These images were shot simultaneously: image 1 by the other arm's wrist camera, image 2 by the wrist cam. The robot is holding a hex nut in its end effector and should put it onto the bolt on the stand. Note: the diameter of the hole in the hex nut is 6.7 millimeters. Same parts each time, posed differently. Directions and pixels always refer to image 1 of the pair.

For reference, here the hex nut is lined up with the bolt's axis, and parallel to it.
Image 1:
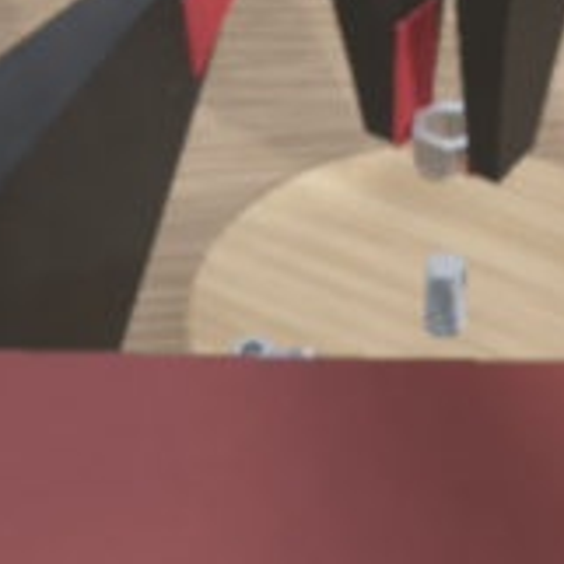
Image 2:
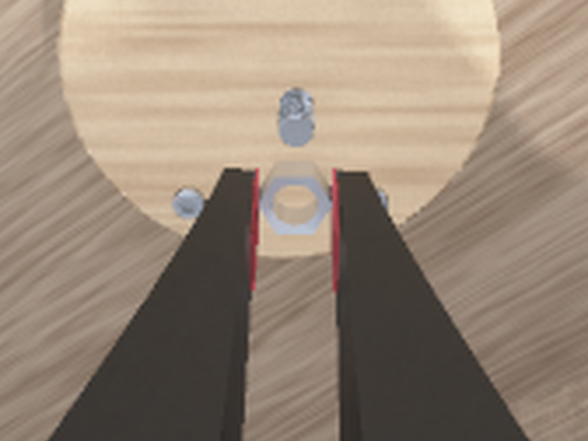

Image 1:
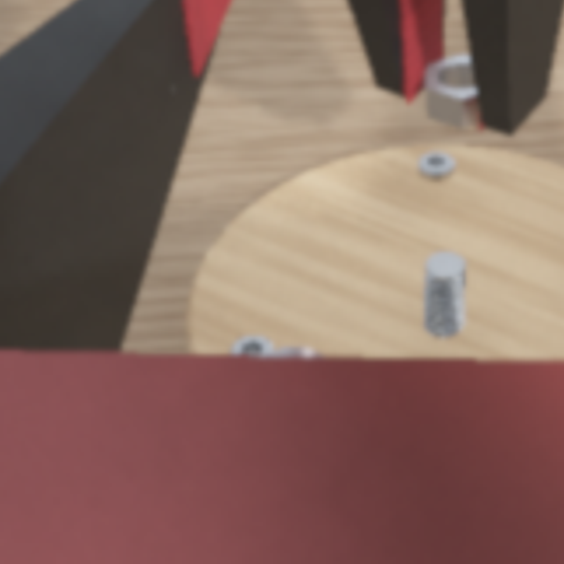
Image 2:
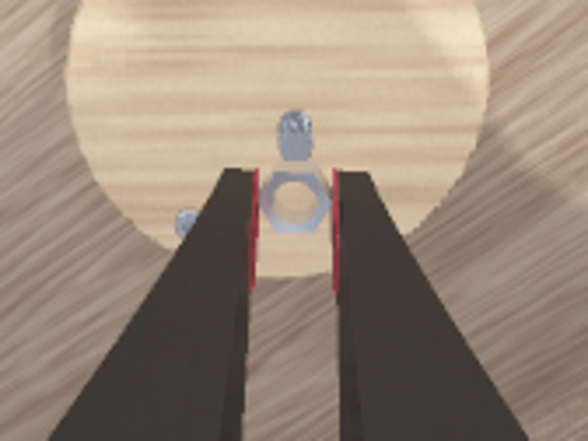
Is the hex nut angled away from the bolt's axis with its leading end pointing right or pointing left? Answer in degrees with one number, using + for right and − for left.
3
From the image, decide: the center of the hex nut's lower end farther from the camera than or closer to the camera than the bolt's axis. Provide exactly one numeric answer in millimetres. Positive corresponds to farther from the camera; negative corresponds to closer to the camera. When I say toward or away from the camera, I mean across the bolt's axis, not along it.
3.1
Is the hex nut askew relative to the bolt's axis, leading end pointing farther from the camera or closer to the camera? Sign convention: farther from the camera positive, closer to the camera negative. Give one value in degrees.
-3
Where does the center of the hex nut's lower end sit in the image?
[463, 108]
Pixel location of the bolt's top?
[445, 264]
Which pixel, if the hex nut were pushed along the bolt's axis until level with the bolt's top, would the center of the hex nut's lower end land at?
[457, 250]
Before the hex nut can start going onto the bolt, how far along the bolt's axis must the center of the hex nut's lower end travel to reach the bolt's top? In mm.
25.2 mm

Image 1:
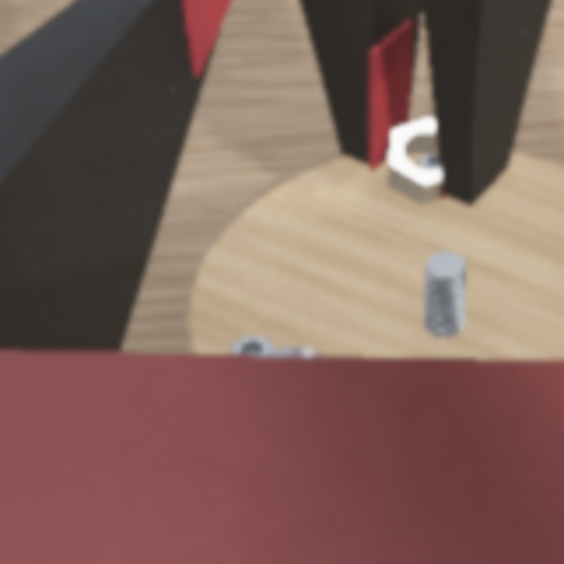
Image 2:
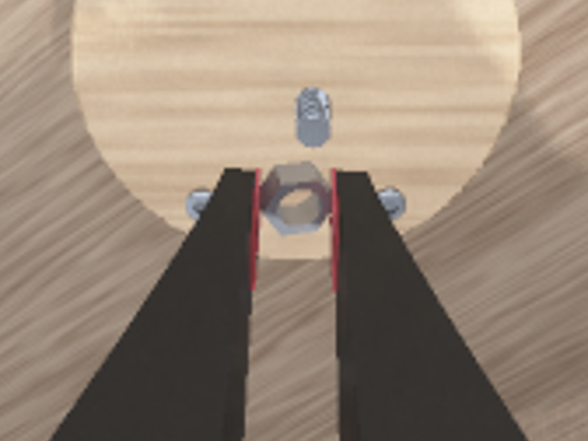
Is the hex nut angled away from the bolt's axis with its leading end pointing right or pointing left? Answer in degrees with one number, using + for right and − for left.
-7
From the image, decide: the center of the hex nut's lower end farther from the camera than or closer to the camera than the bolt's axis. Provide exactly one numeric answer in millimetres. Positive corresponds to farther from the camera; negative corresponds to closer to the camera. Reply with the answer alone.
0.4
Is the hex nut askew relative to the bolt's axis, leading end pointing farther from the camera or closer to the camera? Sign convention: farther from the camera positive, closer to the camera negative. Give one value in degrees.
15
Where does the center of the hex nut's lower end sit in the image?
[422, 173]
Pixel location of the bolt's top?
[445, 264]
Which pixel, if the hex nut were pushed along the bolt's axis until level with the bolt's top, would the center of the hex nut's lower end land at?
[420, 262]
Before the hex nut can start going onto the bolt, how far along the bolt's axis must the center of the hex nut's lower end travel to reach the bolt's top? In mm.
16.1 mm

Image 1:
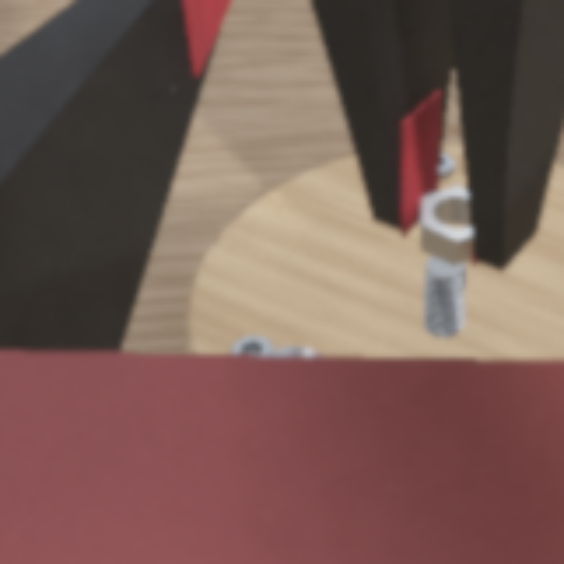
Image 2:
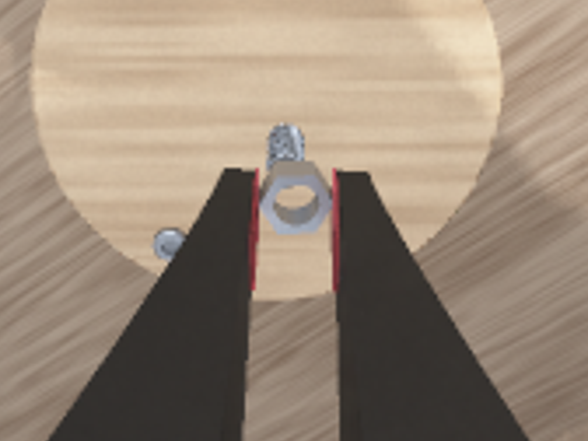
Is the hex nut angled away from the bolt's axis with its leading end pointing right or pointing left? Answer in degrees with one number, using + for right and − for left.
-3
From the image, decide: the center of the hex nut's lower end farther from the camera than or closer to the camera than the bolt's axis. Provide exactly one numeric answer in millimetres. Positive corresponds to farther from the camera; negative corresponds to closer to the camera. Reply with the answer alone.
-0.7
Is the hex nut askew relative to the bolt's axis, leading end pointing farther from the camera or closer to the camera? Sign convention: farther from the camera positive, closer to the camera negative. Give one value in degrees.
2
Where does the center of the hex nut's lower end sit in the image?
[454, 239]
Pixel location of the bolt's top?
[445, 264]
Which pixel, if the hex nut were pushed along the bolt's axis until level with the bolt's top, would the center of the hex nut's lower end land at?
[453, 267]
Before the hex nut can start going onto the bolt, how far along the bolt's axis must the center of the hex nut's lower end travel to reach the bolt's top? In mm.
5.2 mm
